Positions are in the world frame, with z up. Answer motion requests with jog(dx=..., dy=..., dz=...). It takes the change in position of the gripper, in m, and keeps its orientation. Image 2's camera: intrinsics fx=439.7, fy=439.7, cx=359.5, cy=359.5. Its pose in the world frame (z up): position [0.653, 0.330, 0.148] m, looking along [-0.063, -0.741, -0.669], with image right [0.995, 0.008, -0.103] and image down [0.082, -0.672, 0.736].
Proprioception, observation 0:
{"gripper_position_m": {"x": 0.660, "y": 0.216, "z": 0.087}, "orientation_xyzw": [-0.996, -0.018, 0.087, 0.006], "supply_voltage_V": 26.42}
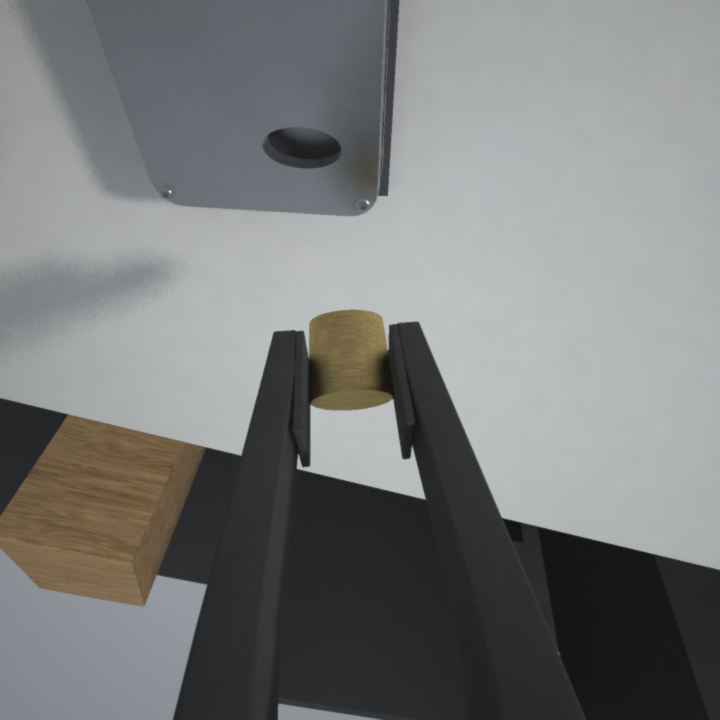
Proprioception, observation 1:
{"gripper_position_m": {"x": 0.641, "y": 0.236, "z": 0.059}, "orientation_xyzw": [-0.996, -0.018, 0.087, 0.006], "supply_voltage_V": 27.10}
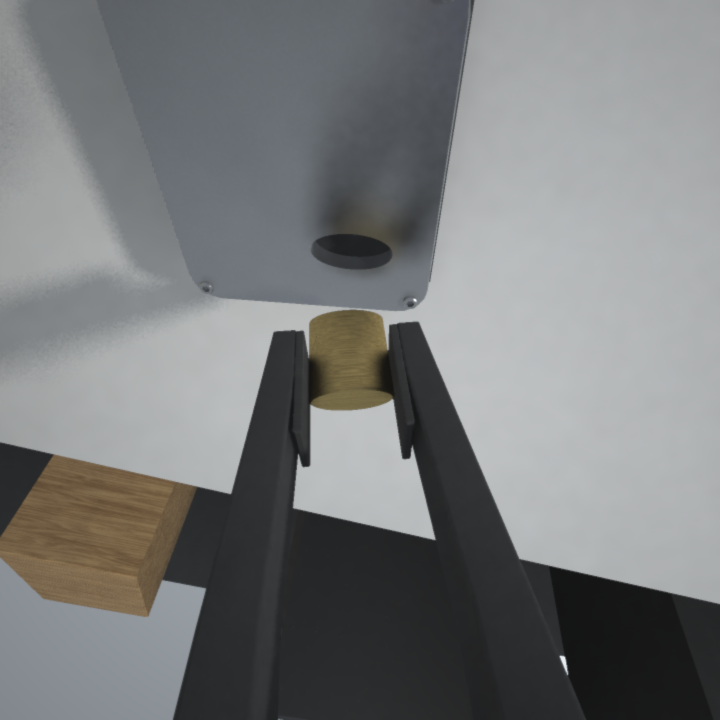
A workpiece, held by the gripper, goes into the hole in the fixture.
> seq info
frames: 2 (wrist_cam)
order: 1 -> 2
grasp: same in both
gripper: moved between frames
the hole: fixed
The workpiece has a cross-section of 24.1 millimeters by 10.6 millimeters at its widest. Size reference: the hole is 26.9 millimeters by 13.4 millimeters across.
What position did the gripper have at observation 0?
{"x": 0.660, "y": 0.216, "z": 0.087}
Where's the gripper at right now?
{"x": 0.641, "y": 0.236, "z": 0.059}
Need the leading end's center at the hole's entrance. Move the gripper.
jog(dx=0.000, dy=0.015, dz=-0.016)
